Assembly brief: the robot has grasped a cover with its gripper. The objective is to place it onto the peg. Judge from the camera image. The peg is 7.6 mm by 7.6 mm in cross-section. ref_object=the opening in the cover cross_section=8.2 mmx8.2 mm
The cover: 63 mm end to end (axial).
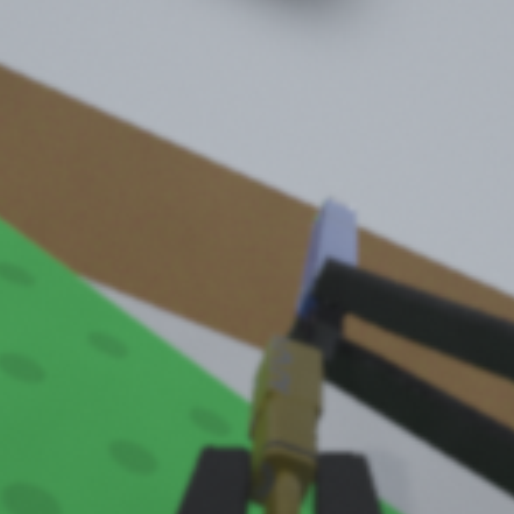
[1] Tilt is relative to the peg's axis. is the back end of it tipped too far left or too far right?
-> right
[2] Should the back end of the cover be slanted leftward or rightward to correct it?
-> It should be slanted leftward.
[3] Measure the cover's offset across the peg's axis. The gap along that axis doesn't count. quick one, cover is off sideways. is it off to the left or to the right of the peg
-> to the left
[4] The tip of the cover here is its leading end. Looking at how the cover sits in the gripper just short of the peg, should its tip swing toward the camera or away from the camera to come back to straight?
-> Its tip should swing 5.5° away from the camera.
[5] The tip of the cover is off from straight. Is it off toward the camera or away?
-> toward
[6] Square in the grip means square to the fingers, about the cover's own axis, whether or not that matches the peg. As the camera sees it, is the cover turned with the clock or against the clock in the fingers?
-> with
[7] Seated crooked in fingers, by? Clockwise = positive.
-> +18.8°
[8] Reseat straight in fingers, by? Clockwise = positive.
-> -18.8°
